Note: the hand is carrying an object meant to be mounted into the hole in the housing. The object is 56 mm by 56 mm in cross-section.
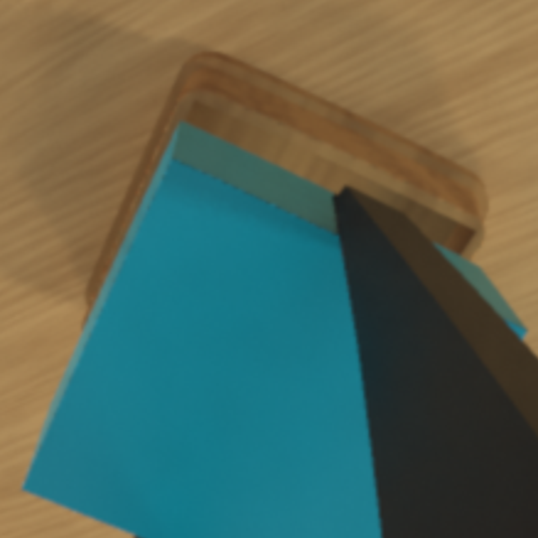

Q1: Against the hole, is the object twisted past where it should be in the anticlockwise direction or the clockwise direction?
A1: clockwise
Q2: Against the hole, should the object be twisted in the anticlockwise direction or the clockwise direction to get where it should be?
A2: anticlockwise
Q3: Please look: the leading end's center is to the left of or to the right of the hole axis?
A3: Left
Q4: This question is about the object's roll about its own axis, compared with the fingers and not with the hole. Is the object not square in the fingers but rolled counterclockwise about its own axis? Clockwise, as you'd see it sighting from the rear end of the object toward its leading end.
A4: Yes
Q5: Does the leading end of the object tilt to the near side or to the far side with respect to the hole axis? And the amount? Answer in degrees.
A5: Far side, 13°
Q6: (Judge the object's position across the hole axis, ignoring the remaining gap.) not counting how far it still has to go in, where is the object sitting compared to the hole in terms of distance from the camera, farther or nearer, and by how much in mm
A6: nearer, 3.5 mm
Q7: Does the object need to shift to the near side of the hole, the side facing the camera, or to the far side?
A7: far
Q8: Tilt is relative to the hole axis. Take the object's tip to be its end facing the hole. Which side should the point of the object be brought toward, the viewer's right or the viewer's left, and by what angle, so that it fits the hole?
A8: The viewer's right, 5°
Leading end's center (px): (260,336)
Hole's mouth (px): (273,284)
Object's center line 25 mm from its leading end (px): (266,400)
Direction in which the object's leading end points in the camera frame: [-0.01, -0.44, 0.90]
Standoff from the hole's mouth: 22.6 mm
